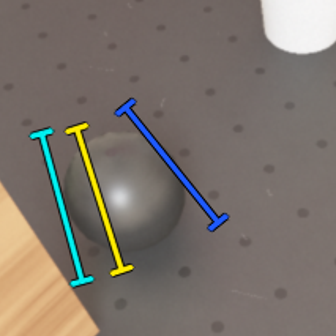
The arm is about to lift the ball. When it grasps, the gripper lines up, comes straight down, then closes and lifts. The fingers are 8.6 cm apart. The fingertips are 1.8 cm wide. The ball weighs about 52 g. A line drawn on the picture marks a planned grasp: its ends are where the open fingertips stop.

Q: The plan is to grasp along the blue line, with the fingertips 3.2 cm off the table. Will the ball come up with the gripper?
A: No
